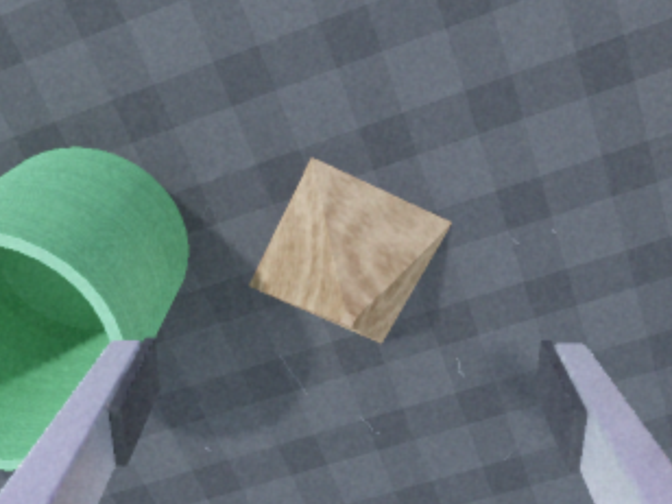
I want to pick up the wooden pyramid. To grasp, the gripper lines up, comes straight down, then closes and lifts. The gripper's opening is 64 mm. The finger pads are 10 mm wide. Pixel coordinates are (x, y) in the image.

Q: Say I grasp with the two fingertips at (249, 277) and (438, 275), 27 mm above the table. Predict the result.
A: It slips out of the fingers as they lift.
